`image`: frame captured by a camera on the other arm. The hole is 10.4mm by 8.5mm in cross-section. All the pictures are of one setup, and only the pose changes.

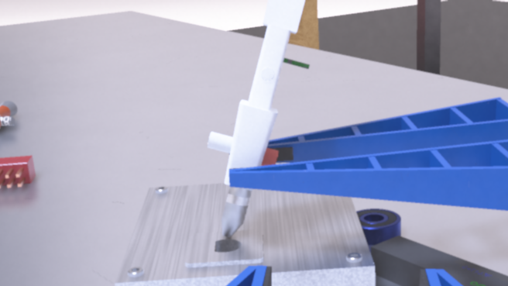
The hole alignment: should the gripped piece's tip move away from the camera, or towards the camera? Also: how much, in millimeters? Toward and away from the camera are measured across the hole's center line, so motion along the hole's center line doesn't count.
6.6 mm towards

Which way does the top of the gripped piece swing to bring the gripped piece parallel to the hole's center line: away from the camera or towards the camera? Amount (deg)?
9° towards
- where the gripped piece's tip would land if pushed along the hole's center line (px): [226, 237]

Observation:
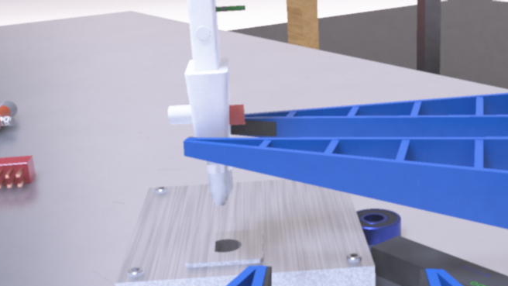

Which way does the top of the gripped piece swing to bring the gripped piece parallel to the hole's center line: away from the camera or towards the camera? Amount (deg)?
0°
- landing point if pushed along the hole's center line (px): [223, 245]

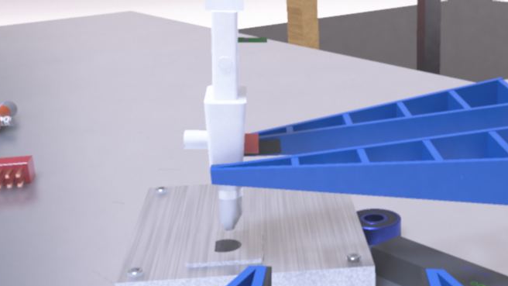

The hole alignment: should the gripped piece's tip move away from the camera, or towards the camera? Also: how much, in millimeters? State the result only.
0.2 mm towards

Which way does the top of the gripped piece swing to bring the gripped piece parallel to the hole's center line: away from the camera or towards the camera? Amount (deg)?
0°
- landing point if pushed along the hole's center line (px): [229, 245]

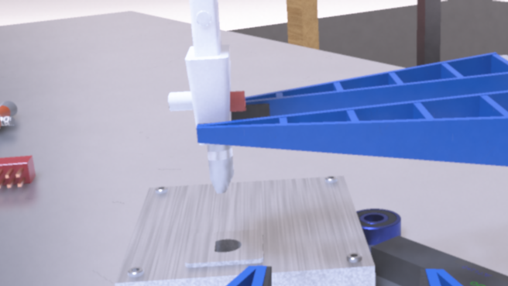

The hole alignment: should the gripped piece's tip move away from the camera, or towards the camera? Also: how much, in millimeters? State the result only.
0.0 mm

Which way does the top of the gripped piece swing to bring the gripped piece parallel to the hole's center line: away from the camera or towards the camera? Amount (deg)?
0°
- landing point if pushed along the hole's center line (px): [225, 245]

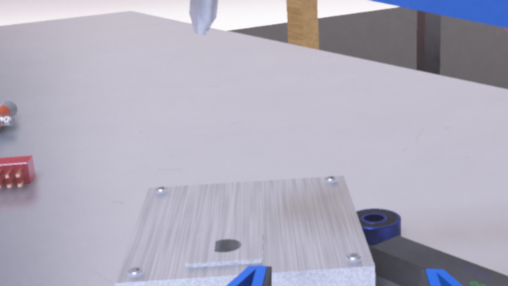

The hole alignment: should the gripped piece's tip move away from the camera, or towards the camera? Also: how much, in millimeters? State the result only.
10.9 mm towards

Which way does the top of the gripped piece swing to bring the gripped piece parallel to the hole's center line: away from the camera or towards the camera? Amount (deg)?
2° towards
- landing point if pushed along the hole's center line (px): [217, 233]

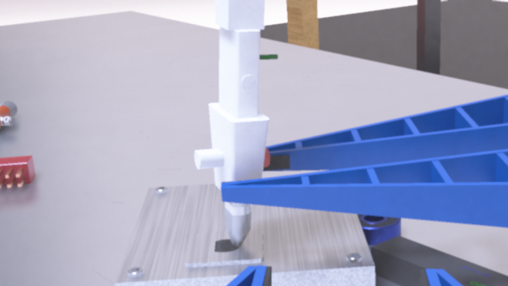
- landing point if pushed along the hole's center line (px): [236, 244]
